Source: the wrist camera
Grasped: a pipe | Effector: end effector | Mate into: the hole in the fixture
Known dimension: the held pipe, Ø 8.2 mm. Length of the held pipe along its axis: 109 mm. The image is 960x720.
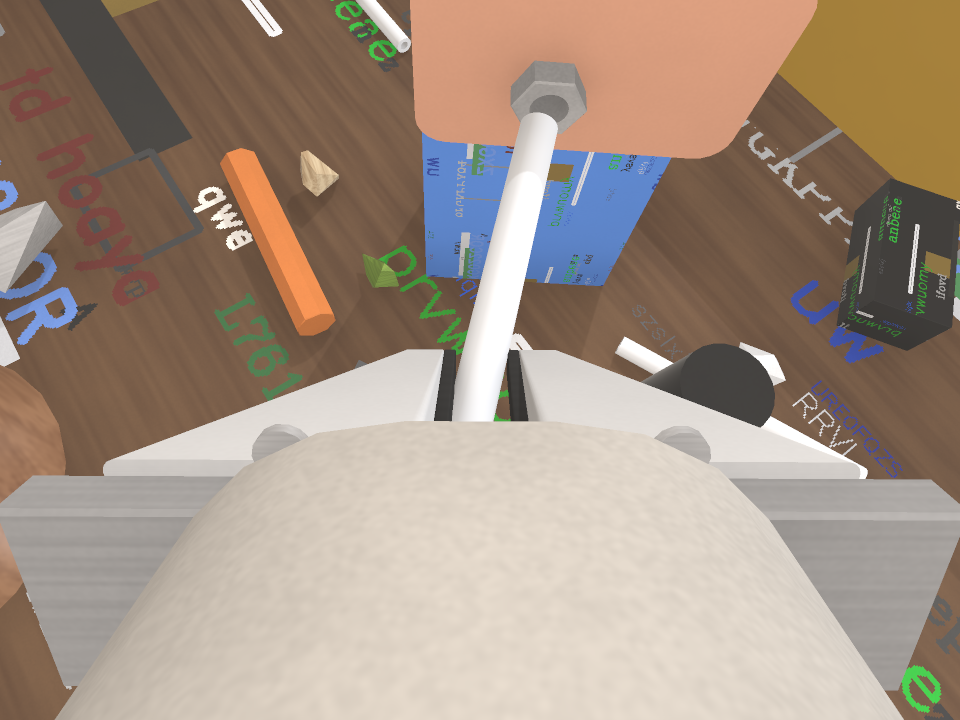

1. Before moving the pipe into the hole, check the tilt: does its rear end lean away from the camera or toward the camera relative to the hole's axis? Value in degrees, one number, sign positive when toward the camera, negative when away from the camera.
1
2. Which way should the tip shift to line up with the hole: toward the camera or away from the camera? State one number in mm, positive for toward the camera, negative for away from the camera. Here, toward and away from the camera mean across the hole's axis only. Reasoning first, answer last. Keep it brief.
Tip at (539, 127), hole at (548, 110)
Gap along the axis ≈ 6.1 mm
Pushed straight in, it lands at (538, 105)
Its miss has a component of 5.6 px toward the camera
Scale that way ≈ 3.42 px/mm
Offset = 5.6 / 3.42 = 1.6 mm
=> -1.6
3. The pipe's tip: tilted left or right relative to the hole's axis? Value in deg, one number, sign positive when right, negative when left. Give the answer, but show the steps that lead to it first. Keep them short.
Tip at (539, 127)
50 mm back along its center line: (490, 332)
If it were straight, that would be at (542, 339)
The difference has a component of 51.5 px left
At about 5.42 px/mm, that's 51.5 / 5.42 = 9.5 mm
Its rear end leans asin(9.5 / 50) = 11° that way, so its tip points right
=> 11
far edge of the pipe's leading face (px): (539, 140)
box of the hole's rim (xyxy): [529, 94, 568, 124]
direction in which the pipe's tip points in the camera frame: [0.22, -0.90, 0.37]
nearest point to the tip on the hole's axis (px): (549, 131)
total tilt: 11 degrees
